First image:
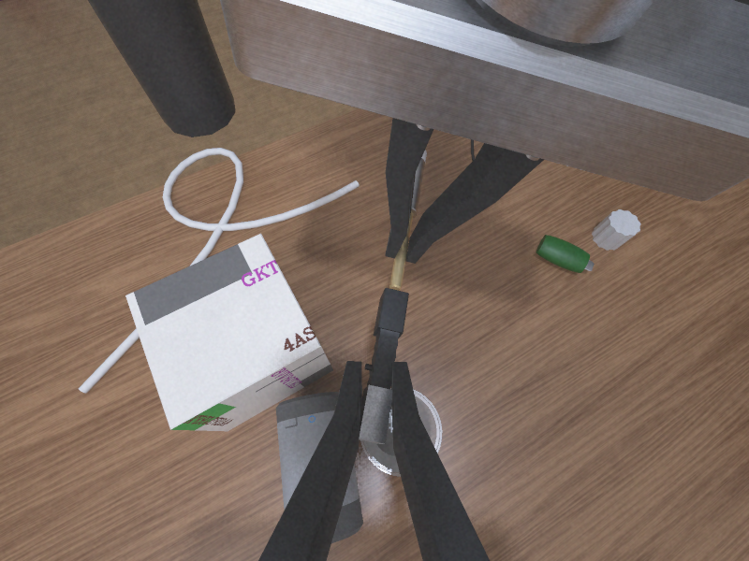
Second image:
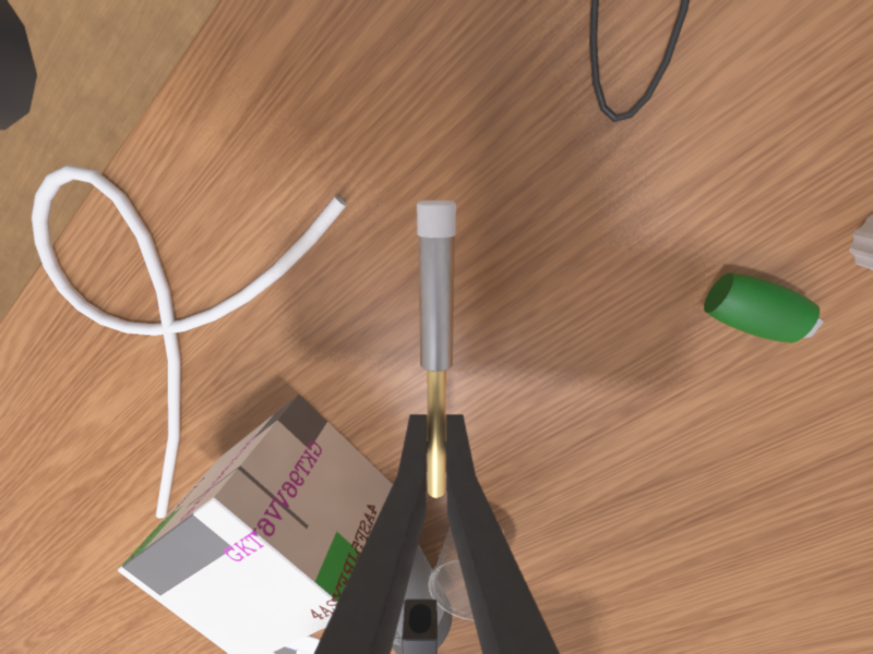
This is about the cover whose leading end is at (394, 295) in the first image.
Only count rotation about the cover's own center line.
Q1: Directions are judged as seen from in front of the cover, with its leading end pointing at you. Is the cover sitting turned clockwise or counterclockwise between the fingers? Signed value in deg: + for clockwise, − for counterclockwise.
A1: -10.0
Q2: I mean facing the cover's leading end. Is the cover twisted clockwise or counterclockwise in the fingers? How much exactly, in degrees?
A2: counterclockwise, 10.0 degrees
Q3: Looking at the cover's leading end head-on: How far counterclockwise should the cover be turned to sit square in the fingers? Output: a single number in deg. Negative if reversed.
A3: -10.0
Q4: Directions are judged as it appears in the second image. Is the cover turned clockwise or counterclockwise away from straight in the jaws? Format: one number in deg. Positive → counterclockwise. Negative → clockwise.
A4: 10.0
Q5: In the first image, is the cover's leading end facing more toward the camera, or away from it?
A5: away
